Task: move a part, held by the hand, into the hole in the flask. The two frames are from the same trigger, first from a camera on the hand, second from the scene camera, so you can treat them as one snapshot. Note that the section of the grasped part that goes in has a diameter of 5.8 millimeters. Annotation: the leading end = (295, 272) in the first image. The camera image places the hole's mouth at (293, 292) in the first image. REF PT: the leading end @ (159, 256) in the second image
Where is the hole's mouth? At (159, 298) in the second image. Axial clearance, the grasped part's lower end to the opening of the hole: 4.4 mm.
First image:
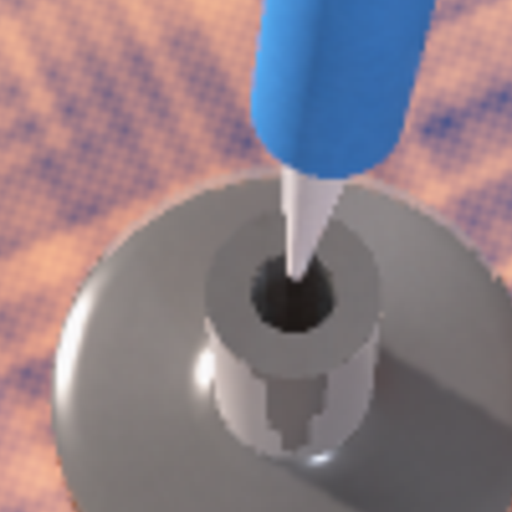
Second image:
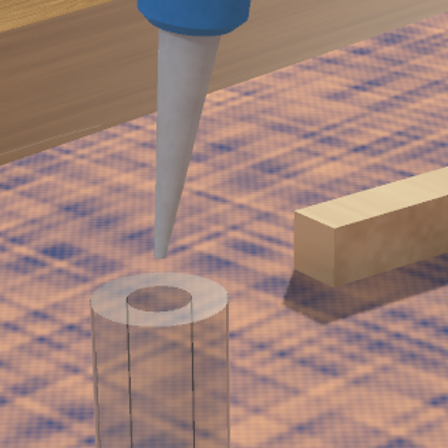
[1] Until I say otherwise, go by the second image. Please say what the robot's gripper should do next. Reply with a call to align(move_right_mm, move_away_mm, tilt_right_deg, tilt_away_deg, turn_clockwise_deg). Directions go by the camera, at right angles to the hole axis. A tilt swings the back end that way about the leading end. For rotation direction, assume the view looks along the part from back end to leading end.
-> align(-0.2, 0.1, -8, 2, 0)
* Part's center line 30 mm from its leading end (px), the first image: (337, 61)
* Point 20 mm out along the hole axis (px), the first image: (294, 199)
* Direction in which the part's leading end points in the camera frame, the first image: [-0.09, 0.33, 0.94]
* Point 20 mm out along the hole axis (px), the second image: (153, 97)
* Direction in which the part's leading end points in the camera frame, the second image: [-0.06, 0.88, 0.48]
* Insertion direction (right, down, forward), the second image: [0.07, 0.90, 0.43]
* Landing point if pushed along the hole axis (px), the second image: (161, 299)
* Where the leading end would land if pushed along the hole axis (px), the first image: (295, 290)
